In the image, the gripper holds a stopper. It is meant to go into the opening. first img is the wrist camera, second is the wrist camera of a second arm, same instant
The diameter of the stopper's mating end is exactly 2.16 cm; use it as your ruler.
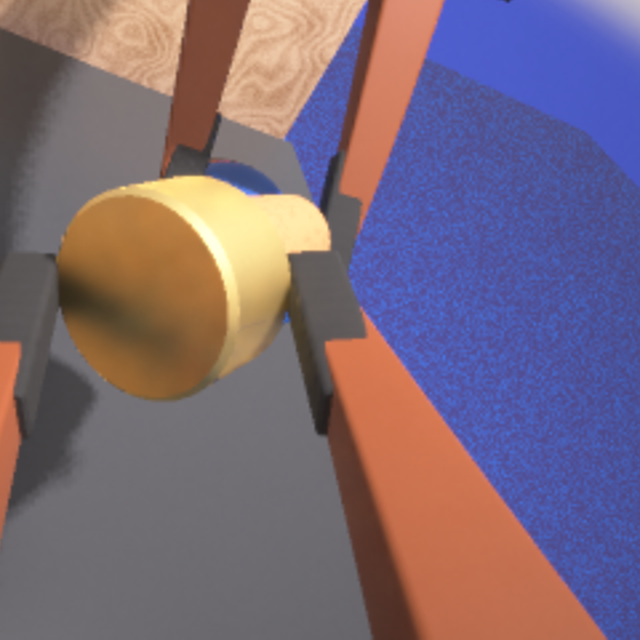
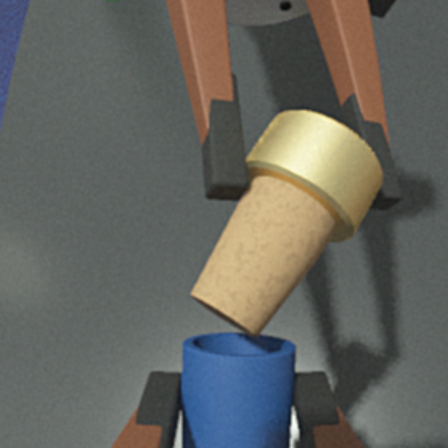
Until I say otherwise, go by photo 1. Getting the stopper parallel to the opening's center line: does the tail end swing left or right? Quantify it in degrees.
34° right
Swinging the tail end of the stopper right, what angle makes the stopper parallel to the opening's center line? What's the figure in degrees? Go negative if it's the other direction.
+34
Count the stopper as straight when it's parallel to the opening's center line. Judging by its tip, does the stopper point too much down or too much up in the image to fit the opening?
up
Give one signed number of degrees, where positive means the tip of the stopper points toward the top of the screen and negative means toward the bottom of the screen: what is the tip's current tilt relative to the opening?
4
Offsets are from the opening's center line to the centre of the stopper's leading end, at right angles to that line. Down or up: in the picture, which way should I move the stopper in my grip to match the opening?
down
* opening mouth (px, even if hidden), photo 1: (250, 268)
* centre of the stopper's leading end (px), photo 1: (287, 239)
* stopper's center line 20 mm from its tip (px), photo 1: (233, 261)
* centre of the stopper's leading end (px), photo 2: (223, 316)
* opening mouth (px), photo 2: (239, 343)
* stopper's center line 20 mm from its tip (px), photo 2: (272, 240)
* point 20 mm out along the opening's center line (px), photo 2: (242, 257)
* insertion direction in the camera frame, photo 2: [-0.03, 1.00, -0.05]
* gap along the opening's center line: 0.007 m
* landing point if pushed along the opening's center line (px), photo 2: (222, 350)
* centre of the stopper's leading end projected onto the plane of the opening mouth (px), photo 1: (281, 234)
